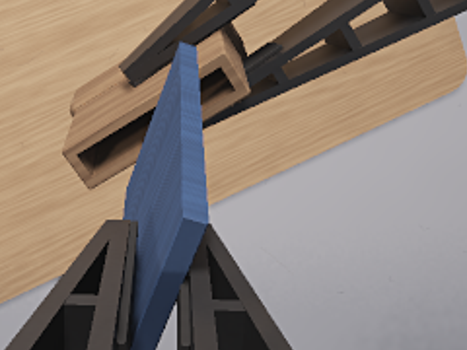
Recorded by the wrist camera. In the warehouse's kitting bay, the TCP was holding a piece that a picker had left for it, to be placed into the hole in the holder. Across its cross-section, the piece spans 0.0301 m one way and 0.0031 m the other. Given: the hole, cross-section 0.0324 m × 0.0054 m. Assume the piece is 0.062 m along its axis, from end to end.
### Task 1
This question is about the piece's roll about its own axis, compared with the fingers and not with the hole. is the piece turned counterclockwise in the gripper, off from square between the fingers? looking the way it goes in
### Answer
no

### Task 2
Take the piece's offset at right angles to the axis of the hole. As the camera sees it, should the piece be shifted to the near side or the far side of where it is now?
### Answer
the far side

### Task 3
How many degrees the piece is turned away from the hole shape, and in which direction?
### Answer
38° counterclockwise

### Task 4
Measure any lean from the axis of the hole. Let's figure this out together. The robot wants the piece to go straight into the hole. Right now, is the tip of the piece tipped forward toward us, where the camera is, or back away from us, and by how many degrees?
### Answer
Forward toward us, 4 degrees.

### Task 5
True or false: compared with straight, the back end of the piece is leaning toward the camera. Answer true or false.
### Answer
false

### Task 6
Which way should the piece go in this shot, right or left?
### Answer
It should go left.
